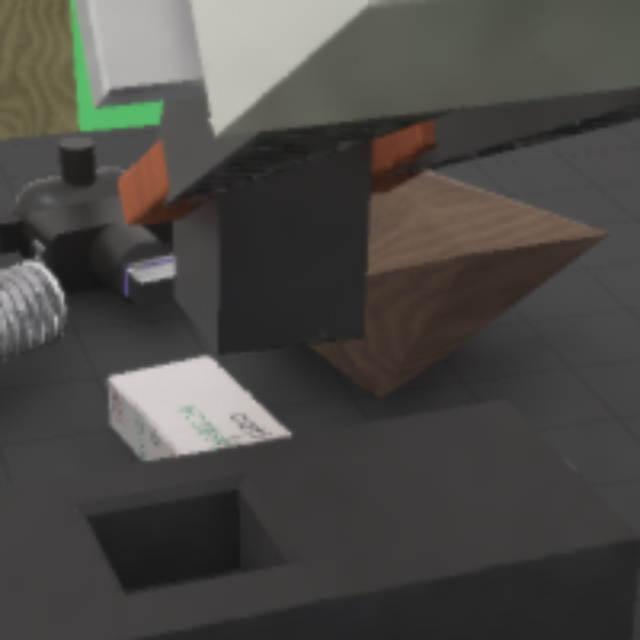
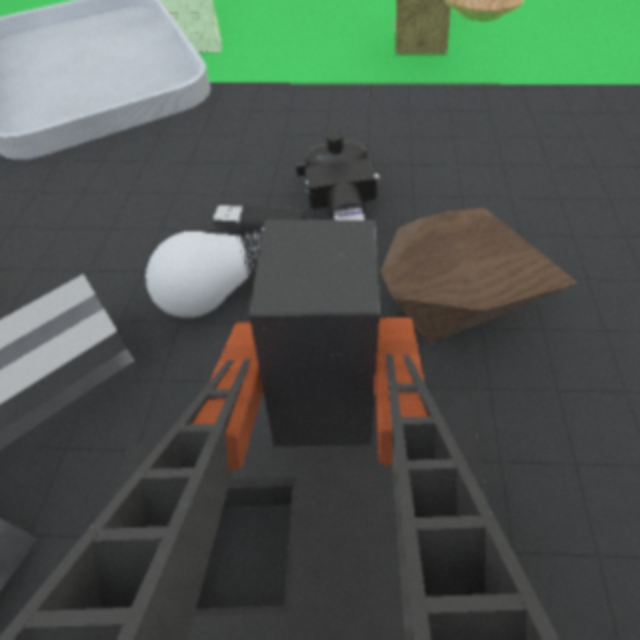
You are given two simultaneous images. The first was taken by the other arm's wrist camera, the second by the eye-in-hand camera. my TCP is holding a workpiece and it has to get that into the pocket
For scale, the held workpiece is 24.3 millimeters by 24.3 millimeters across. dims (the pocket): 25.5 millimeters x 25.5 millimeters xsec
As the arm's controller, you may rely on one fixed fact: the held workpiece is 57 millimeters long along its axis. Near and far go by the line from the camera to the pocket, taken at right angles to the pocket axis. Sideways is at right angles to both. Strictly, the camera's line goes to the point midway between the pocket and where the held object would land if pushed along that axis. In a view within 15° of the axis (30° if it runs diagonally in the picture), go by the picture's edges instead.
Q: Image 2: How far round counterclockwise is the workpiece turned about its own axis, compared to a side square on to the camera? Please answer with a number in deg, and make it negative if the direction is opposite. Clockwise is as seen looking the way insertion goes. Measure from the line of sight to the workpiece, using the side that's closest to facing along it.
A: -5
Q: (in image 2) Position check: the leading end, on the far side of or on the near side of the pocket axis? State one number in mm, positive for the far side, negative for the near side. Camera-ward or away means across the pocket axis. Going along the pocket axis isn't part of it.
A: 15
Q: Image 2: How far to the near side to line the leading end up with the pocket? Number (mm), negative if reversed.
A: 15
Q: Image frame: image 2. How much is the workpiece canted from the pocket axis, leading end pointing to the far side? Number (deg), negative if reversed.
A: 0
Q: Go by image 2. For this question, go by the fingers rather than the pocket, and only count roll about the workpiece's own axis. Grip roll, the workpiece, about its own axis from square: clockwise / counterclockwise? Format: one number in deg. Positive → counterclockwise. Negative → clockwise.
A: 0
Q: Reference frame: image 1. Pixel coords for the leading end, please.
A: [267, 318]
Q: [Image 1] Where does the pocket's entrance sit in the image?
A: [185, 531]
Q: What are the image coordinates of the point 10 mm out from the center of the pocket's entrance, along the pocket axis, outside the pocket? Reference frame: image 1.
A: [182, 475]
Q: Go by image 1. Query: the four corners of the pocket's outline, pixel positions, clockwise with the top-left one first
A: [84, 507], [238, 479], [290, 557], [126, 588]
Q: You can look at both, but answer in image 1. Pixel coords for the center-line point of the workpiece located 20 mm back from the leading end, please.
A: [269, 200]
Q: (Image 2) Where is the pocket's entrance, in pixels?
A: [238, 541]
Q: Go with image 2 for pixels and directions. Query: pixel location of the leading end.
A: [324, 398]
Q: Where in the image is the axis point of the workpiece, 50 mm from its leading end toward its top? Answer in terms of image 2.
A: [318, 282]
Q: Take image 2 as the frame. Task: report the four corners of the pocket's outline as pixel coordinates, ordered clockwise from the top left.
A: [199, 486], [292, 483], [283, 604], [176, 608]
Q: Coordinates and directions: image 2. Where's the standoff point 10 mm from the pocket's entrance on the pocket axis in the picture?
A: [231, 529]
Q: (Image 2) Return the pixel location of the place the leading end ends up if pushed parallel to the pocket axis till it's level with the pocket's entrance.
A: [328, 432]
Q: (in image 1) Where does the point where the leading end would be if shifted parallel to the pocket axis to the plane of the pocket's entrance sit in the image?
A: [269, 434]
